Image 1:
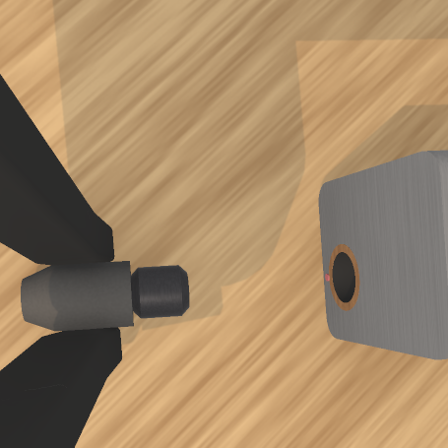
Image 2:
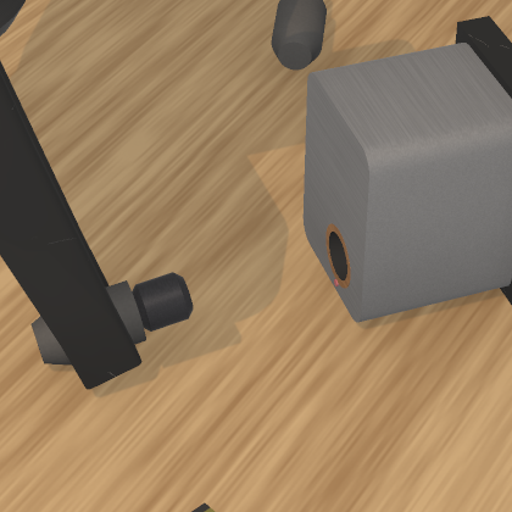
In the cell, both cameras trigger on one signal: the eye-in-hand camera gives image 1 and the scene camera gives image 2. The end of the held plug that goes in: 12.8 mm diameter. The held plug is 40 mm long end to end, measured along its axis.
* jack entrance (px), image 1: (343, 277)
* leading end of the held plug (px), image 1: (187, 290)
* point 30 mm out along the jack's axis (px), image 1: (233, 286)
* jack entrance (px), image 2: (338, 256)
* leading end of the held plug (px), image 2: (187, 293)
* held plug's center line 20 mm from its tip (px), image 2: (113, 318)
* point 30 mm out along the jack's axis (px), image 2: (231, 280)
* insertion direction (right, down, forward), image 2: [0.94, -0.20, 0.29]
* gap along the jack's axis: 41.8 mm
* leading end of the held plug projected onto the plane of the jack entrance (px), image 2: (338, 258)
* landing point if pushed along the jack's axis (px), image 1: (342, 277)
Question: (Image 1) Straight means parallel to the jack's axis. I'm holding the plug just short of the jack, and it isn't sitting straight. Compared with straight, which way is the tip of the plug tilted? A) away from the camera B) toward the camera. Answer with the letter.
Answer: B
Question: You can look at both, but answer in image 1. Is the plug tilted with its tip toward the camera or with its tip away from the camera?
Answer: It's tilted 8.5° with its tip toward the camera.
